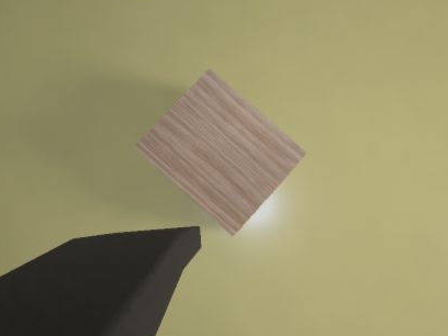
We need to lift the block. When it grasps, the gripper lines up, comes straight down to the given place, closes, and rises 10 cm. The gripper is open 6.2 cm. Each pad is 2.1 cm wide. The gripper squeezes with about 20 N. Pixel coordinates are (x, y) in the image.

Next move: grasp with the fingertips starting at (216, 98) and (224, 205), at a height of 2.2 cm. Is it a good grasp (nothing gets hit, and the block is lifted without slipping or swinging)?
No.
